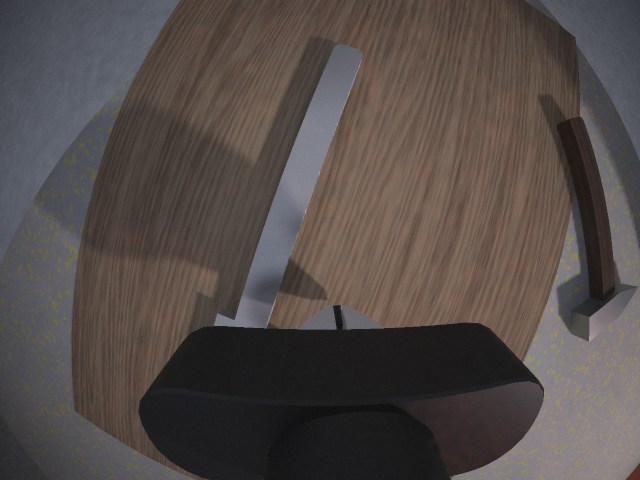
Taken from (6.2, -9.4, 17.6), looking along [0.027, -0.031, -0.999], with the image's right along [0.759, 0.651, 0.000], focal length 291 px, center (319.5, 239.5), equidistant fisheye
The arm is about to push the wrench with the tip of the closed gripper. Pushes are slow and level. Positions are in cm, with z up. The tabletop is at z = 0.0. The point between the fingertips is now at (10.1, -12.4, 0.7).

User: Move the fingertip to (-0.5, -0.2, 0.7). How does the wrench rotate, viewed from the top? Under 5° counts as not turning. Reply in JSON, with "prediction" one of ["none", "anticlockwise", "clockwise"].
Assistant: {"prediction": "anticlockwise"}
